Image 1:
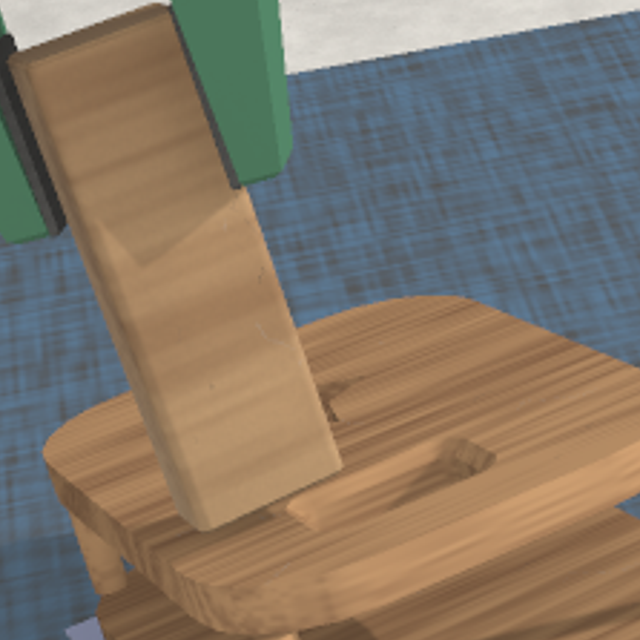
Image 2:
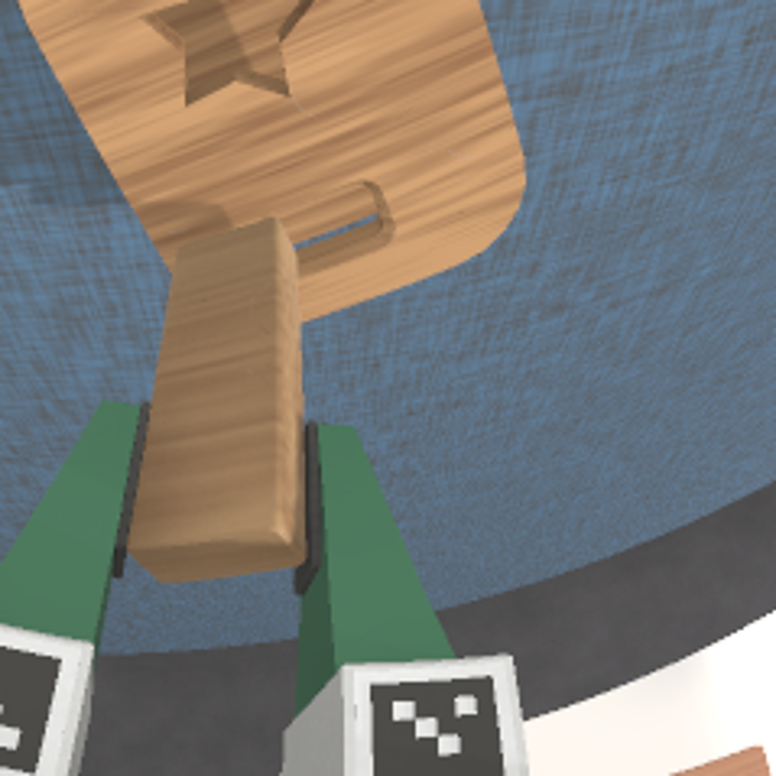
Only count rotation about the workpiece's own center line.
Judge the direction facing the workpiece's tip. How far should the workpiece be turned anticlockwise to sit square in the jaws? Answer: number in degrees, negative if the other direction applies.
30
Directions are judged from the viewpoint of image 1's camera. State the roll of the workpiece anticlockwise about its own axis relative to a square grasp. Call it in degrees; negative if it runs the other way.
30
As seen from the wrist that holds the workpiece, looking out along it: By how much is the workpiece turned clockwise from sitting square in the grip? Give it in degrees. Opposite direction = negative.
-30
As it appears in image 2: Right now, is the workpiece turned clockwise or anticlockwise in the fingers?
Anticlockwise
